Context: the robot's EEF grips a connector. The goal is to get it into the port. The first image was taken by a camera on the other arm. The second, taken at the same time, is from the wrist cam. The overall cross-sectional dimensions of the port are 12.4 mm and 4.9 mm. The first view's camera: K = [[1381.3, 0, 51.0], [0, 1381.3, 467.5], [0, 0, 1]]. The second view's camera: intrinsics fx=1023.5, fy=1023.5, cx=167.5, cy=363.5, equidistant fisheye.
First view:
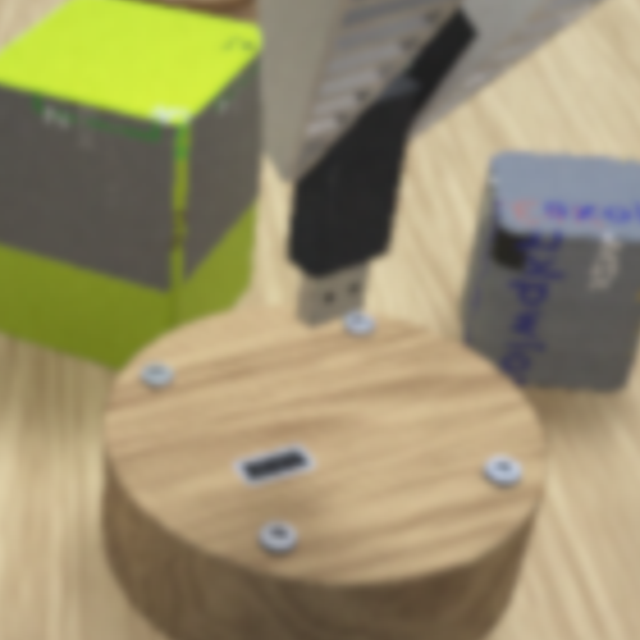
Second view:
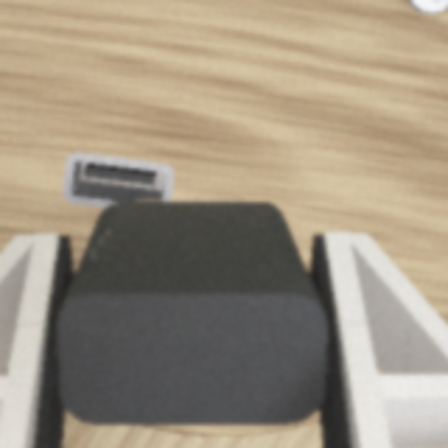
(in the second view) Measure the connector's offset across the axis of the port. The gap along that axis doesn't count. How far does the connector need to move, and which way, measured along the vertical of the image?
1.6 mm toward the bottom
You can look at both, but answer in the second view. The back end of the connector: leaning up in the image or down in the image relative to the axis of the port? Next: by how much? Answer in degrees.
0.0°
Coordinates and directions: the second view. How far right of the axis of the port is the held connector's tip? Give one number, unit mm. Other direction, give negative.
9.7
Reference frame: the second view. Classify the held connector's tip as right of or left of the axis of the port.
right
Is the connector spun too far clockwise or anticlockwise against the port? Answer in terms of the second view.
anticlockwise
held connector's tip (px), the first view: (329, 314)
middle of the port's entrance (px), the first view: (274, 465)
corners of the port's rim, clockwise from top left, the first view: (239, 465), (297, 449), (310, 464), (251, 481)
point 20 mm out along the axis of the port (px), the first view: (284, 379)
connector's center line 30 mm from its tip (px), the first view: (350, 160)
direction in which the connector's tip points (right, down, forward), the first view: [0.02, 0.76, 0.65]
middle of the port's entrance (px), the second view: (118, 183)
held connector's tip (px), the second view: (191, 220)
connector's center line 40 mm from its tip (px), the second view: (192, 348)
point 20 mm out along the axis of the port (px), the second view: (106, 215)
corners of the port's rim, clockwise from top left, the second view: (74, 160), (166, 172), (161, 207), (70, 195)
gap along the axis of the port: 29.5 mm
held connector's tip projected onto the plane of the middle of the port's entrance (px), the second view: (190, 172)
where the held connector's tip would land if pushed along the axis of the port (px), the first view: (311, 443)
